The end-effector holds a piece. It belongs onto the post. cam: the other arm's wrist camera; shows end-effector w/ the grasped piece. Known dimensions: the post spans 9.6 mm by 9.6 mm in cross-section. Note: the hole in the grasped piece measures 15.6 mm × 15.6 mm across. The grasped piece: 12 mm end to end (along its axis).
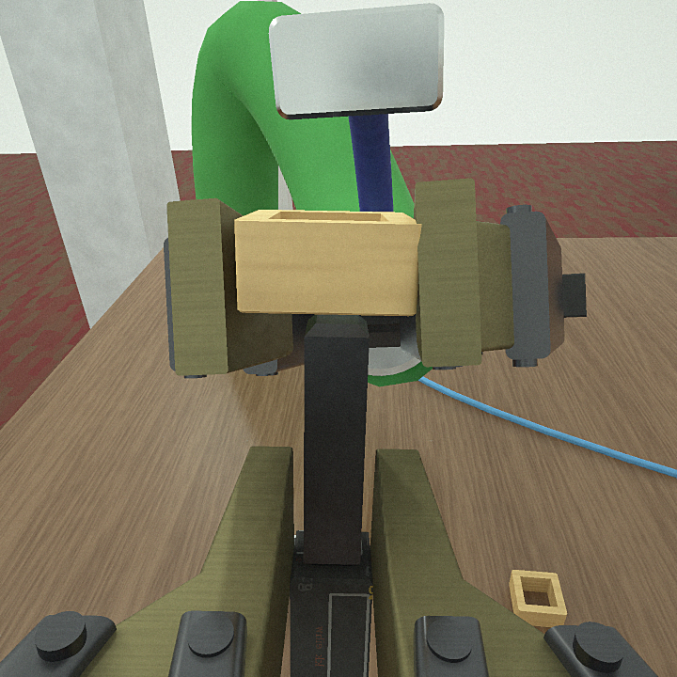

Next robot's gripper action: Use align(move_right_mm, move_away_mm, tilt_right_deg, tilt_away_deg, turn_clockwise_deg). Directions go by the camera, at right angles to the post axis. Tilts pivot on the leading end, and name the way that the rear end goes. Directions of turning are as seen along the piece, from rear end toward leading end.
align(1.4, 2.0, 0, 0, 0)
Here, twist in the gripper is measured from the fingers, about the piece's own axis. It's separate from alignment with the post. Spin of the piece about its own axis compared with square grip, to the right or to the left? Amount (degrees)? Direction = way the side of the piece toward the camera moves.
6.2 degrees right
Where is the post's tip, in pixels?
(337, 318)
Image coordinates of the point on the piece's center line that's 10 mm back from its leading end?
(329, 227)
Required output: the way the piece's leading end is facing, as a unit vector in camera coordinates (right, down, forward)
[-0.02, 0.96, 0.29]
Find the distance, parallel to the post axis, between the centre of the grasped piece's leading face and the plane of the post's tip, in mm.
4.0 mm
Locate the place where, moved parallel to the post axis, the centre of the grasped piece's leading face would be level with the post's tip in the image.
(328, 321)
